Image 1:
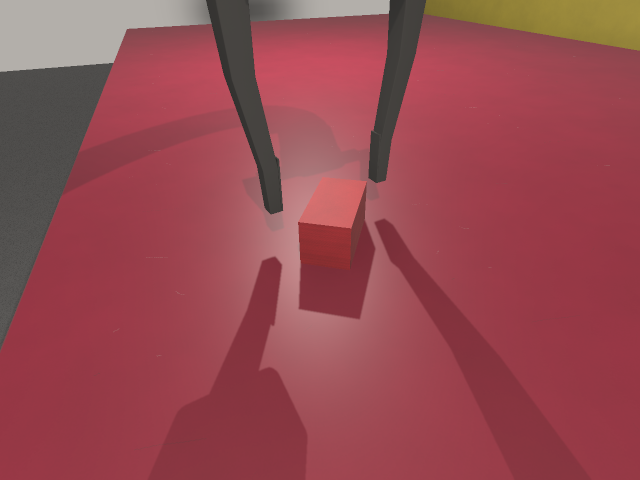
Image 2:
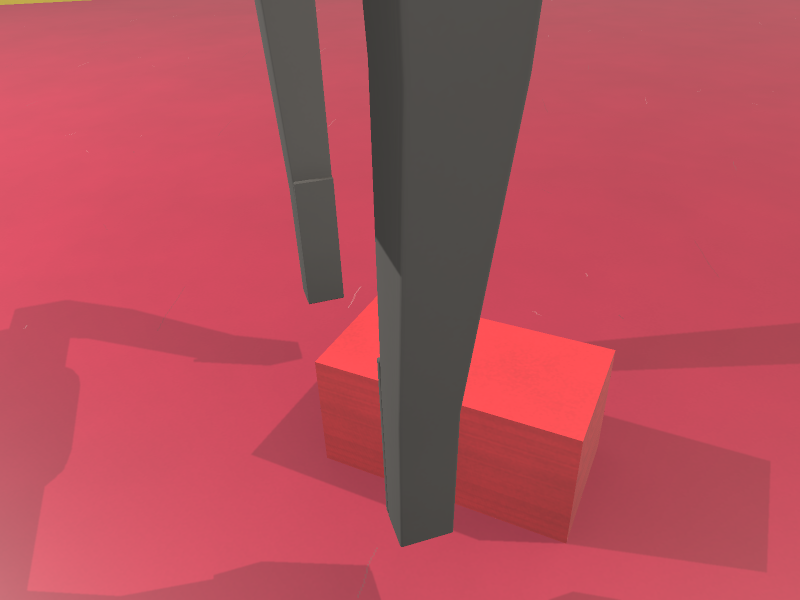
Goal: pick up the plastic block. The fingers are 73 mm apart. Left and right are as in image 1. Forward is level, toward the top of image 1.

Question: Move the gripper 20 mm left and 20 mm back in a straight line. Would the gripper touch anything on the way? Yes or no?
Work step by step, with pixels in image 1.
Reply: Path of the gripper's tip: (328, 193) to (297, 208)
Height above the table: 22 mm to 22 mm
After 18 mm, a finger hits the plastic block at (360, 181).
Answer: Yes
